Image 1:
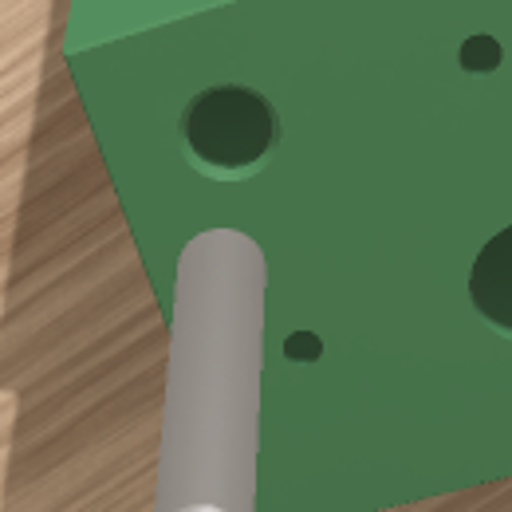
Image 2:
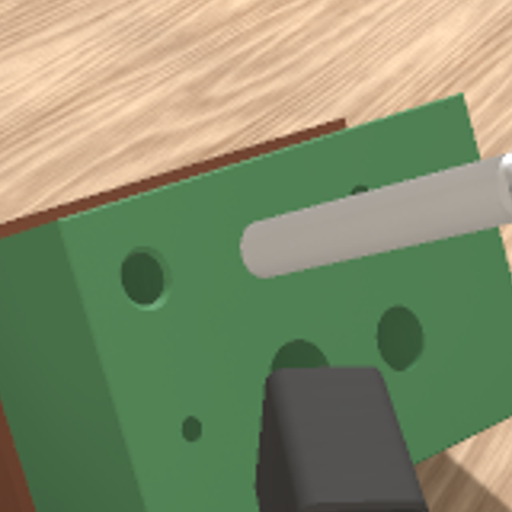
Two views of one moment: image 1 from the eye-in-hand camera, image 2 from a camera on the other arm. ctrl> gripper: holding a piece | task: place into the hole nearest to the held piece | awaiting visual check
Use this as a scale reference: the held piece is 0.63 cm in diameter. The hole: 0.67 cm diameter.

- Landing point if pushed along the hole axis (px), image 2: x=147, y=278
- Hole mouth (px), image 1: x=229, y=133
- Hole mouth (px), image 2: x=146, y=278
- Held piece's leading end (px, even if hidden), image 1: x=221, y=264
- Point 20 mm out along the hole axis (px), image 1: x=220, y=260
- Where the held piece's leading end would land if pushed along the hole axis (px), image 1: x=231, y=133
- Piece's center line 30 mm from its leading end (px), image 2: x=472, y=197
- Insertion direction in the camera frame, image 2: [-0.51, 0.05, 0.86]
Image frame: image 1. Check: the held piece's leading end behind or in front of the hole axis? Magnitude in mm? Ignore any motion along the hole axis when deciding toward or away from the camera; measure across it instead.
0.0 mm
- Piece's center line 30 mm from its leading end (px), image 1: x=204, y=498
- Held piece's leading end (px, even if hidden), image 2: x=258, y=250
